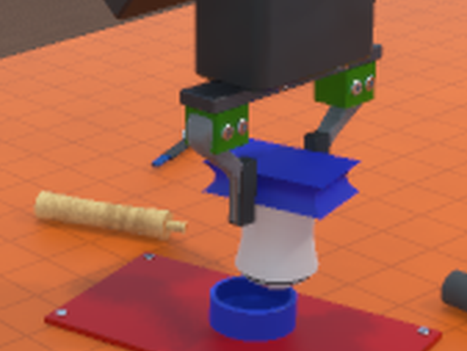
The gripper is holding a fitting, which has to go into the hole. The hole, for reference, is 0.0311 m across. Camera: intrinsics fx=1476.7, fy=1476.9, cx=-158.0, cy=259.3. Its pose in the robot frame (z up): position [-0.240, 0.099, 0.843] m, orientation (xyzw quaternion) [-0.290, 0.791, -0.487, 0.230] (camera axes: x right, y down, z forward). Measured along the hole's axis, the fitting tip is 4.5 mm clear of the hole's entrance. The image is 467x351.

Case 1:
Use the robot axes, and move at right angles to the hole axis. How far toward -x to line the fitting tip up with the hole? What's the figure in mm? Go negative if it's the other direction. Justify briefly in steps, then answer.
Move to the right ≈ -8.8 mm, along [-0.88, -0.47, 0.00]
Move further from the camera ≈ -2.7 mm, along [0.47, -0.88, 0.00]
x: -8.8 × -0.88 + -2.7 × 0.47 = 6.5 mm
=> -6.5

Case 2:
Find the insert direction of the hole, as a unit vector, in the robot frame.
[0.00, 0.00, -1.00]

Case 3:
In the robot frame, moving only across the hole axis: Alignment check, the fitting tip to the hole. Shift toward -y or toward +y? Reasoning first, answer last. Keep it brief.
Move to the right ≈ -8.8 mm, along [-0.88, -0.47, 0.00]
Move further from the camera ≈ -2.7 mm, along [0.47, -0.88, 0.00]
y: -8.8 × -0.47 + -2.7 × -0.88 = 6.5 mm
=> +y

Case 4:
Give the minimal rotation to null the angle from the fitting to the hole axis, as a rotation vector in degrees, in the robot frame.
[0, 0, 0]
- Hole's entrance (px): (253, 293)
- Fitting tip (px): (275, 281)
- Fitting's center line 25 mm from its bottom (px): (278, 227)
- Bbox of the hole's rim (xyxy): [215, 277, 291, 310]
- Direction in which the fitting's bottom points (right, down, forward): [0.08, 0.90, 0.42]
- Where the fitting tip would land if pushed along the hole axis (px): (275, 291)
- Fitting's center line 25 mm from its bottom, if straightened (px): (278, 227)
